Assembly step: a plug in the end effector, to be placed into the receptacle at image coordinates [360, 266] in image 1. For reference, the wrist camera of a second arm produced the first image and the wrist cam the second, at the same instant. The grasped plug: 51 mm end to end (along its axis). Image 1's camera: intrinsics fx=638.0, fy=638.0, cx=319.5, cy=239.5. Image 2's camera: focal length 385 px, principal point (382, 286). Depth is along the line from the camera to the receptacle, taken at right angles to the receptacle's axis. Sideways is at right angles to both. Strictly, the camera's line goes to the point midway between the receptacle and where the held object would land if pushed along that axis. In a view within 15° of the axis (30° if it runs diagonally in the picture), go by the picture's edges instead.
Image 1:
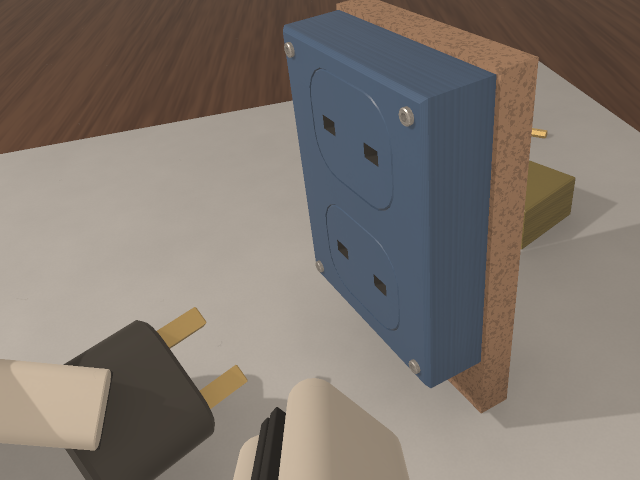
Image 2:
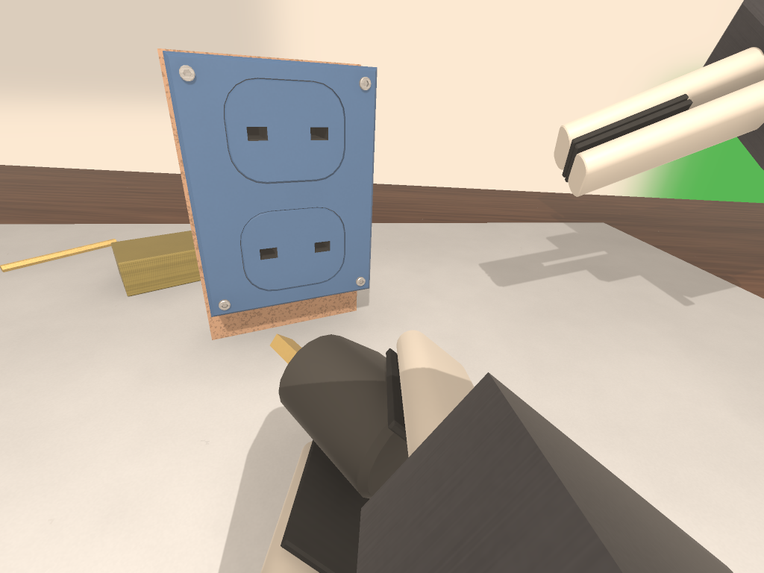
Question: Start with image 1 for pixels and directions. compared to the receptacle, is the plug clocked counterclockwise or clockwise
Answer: clockwise
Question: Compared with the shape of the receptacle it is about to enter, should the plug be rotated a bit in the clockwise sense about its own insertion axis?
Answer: No
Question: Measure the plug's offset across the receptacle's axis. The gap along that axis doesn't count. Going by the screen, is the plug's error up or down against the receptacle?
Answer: The error is down on the screen.
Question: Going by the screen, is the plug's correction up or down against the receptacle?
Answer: The correction is up on the screen.
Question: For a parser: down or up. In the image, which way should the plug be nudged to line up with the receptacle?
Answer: up
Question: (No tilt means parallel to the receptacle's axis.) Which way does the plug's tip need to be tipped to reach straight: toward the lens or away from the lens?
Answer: Toward the lens, by 11°.
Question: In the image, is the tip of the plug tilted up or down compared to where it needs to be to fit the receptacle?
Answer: up
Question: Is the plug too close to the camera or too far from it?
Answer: Too far
